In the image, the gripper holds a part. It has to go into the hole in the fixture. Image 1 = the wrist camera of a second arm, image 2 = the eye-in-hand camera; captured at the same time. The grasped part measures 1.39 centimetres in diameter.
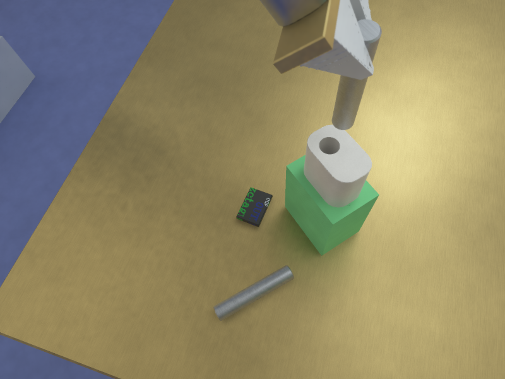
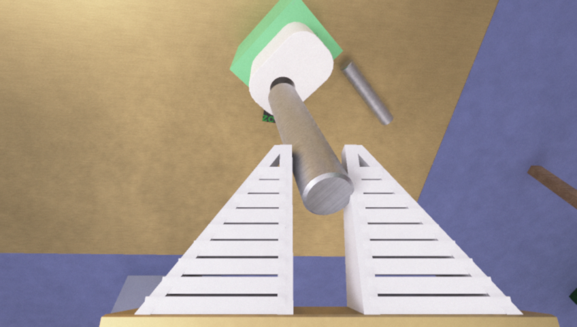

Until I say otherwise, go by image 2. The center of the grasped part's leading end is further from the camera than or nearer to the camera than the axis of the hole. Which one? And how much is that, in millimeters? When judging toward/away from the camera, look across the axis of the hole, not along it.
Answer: 5.1 mm nearer

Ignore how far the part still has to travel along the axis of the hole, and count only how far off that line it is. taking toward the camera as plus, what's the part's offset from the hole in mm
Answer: +5.1 mm

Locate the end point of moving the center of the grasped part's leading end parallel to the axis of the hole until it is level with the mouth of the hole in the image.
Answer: (280, 80)

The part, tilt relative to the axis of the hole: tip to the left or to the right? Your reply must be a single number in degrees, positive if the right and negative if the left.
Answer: -6.0

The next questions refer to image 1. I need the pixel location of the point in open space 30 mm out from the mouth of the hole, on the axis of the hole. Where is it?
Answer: (335, 118)

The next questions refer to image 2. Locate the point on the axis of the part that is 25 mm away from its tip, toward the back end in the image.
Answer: (292, 118)

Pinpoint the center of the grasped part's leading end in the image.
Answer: (282, 97)

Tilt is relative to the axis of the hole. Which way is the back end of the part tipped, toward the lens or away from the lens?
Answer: Away from the lens

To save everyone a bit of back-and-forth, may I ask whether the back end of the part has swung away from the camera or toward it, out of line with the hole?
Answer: Away

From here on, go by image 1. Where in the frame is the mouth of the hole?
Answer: (329, 145)

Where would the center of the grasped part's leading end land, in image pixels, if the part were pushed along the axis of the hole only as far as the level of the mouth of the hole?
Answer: (336, 144)

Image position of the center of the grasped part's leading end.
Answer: (342, 121)

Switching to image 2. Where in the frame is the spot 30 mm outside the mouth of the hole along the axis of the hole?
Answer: (286, 109)

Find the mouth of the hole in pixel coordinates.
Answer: (282, 89)

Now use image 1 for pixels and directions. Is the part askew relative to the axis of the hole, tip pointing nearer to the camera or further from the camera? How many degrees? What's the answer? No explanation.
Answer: 6.2 degrees further

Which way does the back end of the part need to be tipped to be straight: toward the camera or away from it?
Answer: The back end needs to be tipped away from the camera.
